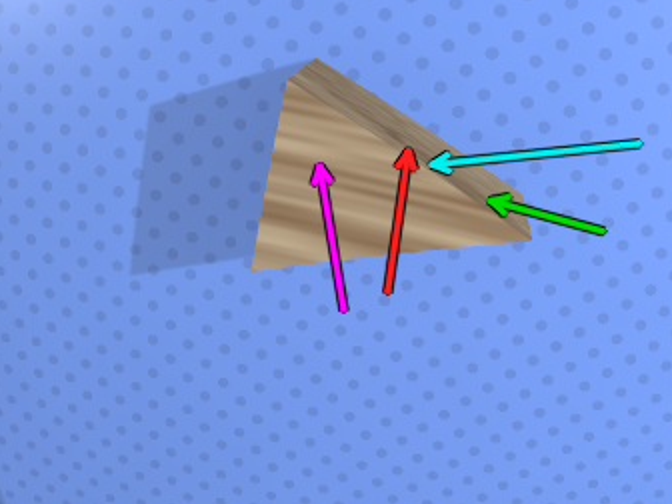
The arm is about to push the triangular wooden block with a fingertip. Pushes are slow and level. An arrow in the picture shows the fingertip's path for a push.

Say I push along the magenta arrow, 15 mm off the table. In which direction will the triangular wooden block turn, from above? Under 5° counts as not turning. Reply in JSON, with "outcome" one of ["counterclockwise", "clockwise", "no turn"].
{"outcome": "clockwise"}
